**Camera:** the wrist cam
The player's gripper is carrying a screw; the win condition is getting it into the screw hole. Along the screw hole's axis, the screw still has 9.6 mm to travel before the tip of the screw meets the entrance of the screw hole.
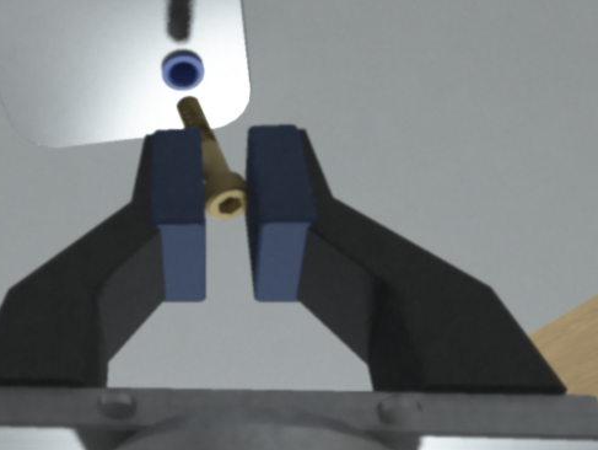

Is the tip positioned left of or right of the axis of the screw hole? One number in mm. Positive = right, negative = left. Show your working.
Tip at (187, 104), screw hole at (183, 74)
Gap along the axis ≈ 9.6 mm
Pushed straight in, it lands at (186, 80)
Its miss has a component of 3.3 px right
Scale that way ≈ 4.11 px/mm
Offset = 3.3 / 4.11 = 0.8 mm
Answer: +0.8

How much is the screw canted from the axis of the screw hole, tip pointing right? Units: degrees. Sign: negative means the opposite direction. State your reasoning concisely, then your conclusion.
Tip at (187, 104)
30 mm back along its center line: (224, 192)
If it were straight, that would be at (190, 196)
The difference has a component of 34.5 px right
At about 5.02 px/mm, that's 34.5 / 5.02 = 6.9 mm
Its rear end leans asin(6.9 / 30) = 13° that way, so its tip points left
Answer: -13

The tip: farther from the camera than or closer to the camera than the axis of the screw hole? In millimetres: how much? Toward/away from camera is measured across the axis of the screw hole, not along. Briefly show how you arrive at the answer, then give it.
Tip at (187, 104), screw hole at (183, 74)
Gap along the axis ≈ 9.6 mm
Pushed straight in, it lands at (186, 80)
Its miss has a component of 6.2 px farther from the camera
Scale that way ≈ 3.36 px/mm
Offset = 6.2 / 3.36 = 1.8 mm
Answer: 1.8 mm farther
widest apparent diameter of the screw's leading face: 25 px
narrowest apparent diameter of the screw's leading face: 19 px
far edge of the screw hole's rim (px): (183, 85)
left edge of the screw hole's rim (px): (169, 75)
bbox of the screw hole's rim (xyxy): [169, 63, 196, 85]
